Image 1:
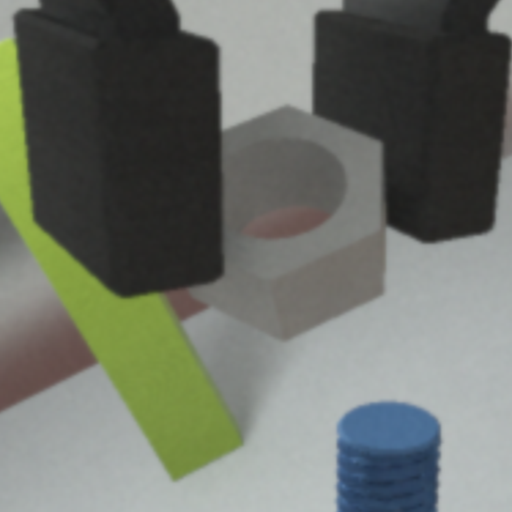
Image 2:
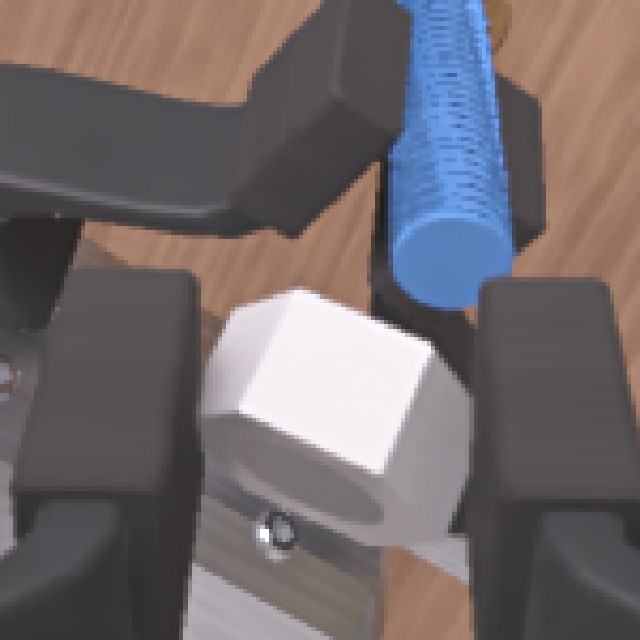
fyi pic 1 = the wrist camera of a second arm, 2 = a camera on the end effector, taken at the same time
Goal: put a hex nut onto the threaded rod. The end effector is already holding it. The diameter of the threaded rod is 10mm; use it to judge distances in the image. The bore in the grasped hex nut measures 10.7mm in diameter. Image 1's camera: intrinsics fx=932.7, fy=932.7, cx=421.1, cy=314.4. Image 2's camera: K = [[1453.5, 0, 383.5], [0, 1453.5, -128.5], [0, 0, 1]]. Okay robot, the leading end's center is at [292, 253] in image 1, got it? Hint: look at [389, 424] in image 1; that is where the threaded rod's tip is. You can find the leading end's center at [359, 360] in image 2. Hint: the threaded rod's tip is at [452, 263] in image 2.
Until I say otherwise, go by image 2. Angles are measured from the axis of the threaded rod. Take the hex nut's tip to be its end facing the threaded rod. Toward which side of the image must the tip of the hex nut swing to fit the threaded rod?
Left
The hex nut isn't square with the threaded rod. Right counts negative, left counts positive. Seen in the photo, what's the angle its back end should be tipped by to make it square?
-23°
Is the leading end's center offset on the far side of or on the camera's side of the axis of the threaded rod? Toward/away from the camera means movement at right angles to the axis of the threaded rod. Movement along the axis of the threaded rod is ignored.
Camera's side
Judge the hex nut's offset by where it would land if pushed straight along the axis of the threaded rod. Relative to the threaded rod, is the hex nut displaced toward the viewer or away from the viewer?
Toward the viewer
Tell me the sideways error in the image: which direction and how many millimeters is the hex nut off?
Left, 6.8 mm
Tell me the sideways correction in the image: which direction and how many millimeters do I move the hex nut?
Right, 6.8 mm
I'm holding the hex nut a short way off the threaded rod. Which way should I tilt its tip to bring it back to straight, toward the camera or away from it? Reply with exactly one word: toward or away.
away
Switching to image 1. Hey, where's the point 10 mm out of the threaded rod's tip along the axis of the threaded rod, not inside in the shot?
[392, 324]
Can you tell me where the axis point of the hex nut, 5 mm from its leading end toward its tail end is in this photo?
[284, 215]
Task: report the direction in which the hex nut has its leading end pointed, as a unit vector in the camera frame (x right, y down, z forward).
[0.01, 0.57, 0.82]
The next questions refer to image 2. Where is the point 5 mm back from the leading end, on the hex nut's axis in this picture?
[329, 430]
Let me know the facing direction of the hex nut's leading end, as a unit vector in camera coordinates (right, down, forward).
[0.39, -0.71, 0.59]
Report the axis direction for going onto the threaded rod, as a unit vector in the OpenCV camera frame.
[0.01, -0.42, 0.91]
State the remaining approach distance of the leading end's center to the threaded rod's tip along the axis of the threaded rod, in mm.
16.3 mm
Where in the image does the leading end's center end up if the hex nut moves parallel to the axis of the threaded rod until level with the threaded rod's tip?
[364, 207]
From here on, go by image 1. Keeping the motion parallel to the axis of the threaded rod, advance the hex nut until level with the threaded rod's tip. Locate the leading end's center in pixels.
[294, 421]
